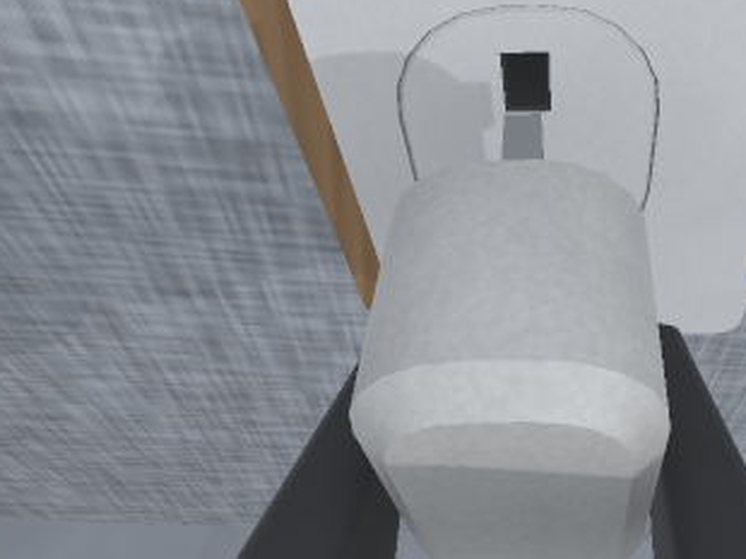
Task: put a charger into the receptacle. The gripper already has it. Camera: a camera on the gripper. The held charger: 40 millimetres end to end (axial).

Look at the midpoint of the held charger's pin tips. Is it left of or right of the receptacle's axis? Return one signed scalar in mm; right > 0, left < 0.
0.0
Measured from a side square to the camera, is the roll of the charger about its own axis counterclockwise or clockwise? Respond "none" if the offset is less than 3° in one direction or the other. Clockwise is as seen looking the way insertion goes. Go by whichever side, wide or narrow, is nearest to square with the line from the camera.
Counterclockwise
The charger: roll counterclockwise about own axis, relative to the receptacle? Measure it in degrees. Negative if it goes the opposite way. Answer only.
0
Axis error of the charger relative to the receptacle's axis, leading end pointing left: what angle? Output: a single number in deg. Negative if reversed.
0
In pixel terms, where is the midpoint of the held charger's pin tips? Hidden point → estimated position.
[530, 207]
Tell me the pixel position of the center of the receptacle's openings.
[531, 156]
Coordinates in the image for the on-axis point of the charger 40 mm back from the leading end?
[521, 523]
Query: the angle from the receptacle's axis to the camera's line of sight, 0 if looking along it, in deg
39°
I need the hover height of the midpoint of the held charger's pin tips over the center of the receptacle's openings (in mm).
9.5 mm
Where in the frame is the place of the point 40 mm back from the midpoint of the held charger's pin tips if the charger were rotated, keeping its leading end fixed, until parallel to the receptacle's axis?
[522, 523]
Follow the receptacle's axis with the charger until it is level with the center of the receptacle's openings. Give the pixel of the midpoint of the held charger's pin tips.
[531, 159]
